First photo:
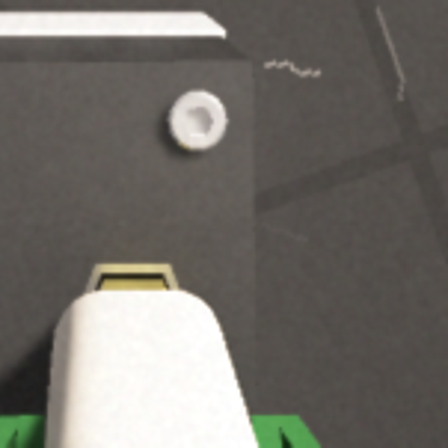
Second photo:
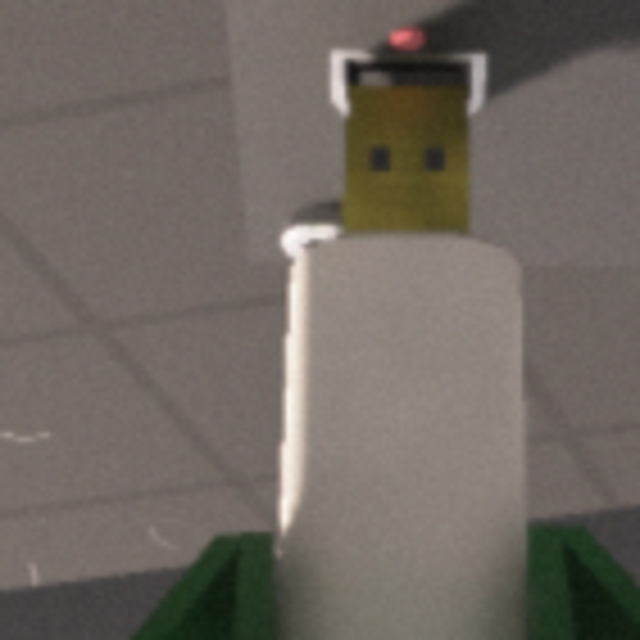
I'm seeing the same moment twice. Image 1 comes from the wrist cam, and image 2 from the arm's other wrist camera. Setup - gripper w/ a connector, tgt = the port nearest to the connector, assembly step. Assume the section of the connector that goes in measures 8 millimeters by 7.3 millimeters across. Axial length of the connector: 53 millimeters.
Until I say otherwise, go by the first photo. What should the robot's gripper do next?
It's lined up and straight, so slide it straight in.
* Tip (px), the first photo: (133, 320)
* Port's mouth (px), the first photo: (132, 316)
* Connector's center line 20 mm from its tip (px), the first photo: (140, 387)
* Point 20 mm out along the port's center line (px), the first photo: (140, 381)
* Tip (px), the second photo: (407, 113)
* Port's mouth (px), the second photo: (407, 91)
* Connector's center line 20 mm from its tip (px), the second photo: (405, 389)
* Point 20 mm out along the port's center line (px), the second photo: (404, 364)
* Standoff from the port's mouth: 1.7 mm
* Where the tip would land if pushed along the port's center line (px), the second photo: (408, 91)
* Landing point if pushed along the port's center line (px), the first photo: (132, 315)
